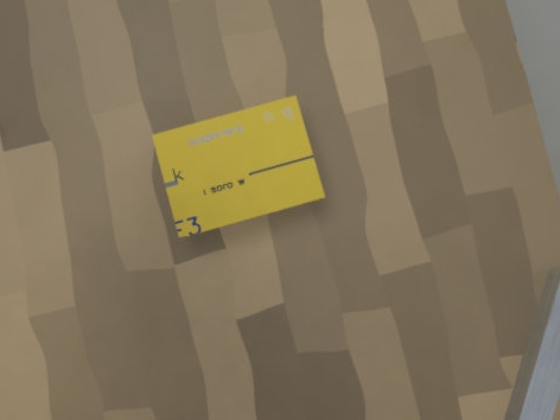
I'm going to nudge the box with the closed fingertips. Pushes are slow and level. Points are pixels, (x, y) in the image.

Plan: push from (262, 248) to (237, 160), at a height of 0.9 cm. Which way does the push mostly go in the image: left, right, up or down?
up

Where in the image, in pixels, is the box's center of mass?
(239, 168)

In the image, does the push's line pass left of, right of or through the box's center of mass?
Through it

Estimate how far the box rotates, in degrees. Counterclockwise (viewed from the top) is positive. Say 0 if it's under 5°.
0
